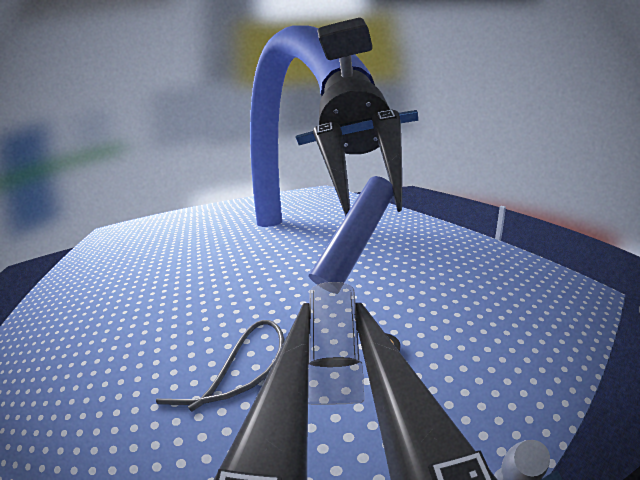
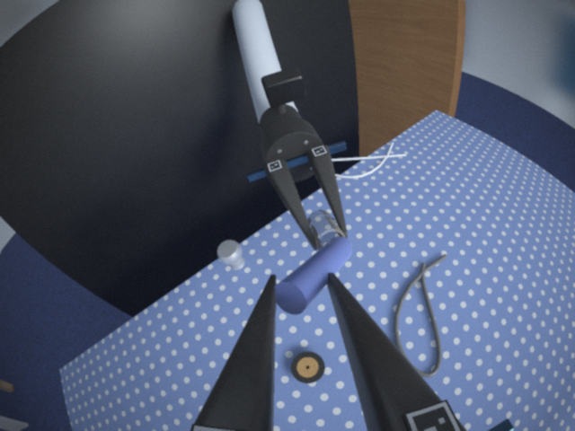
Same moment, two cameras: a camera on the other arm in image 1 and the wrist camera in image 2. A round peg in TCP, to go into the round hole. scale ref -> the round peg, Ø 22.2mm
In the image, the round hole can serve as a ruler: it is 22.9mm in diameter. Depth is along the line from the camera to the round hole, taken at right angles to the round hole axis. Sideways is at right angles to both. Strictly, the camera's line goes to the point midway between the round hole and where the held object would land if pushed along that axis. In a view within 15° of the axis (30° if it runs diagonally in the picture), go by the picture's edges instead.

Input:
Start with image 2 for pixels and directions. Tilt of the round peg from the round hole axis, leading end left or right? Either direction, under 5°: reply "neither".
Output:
right
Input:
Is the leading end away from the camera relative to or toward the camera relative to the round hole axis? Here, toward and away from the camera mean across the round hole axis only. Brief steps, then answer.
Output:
Image 2: leading end at (340, 248), round hole at (332, 243)
Image 1: leading end at (323, 284), round hole at (332, 291)
Let g be the gap along the axis, d the offset away from image 2's camera, and s the offset to the right in image 2
s ≈ 4.0 mm
In image 2 it looks 7.3 mm out along the axis: 0.42 g + 0.91 d - 0.02 s = 7.3
In image 1 it looks 5.1 mm out along the axis: 0.9 g - 0.41 d + 0.13 s = 5.1
Solving: g = 7.3 mm, d = 4.8 mm
Final answer: away
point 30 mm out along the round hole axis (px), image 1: (330, 250)
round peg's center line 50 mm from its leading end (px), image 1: (359, 223)
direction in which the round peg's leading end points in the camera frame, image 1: [-0.52, 0.78, -0.35]
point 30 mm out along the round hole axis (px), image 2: (340, 257)
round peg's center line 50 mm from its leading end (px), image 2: (316, 272)
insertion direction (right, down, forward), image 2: [-0.03, -0.27, 0.96]
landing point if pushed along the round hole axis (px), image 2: (338, 245)
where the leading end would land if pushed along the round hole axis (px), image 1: (323, 294)
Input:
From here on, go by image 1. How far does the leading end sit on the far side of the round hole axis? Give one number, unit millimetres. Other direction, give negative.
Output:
+3.4
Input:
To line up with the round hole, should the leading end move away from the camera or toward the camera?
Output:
toward
